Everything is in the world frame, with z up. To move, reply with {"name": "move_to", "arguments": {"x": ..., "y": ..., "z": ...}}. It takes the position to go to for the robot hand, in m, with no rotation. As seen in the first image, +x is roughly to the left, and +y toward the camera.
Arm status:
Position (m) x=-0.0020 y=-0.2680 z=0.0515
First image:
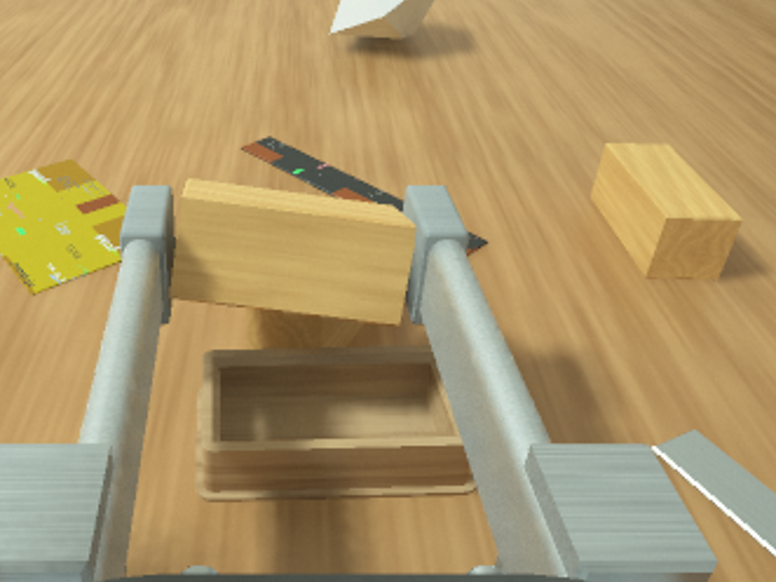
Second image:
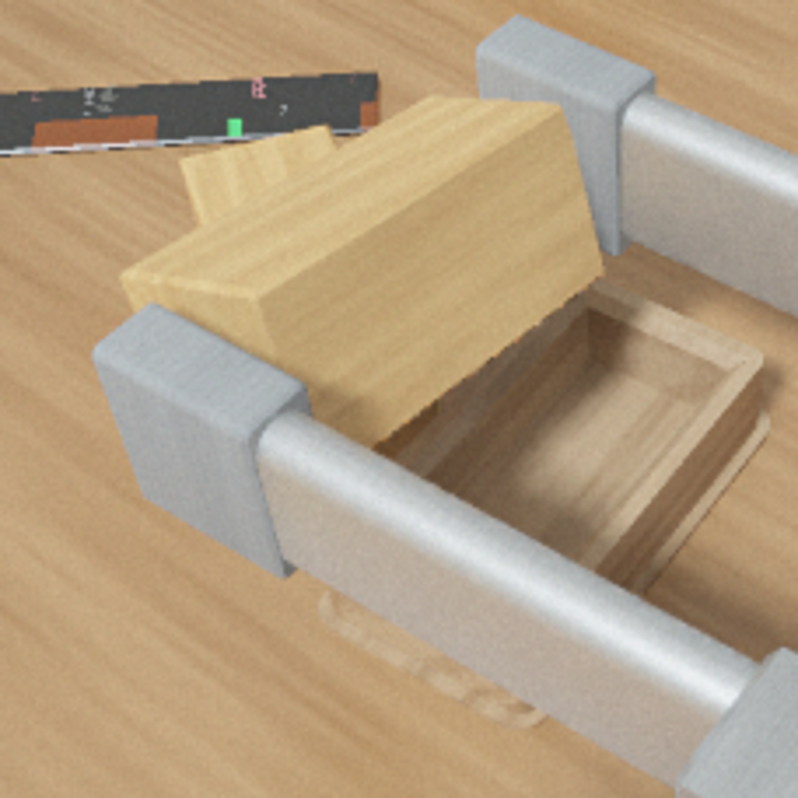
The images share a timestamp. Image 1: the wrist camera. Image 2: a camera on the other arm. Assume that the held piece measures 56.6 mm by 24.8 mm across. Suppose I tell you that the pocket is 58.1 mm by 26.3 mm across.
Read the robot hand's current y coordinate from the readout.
-0.2680
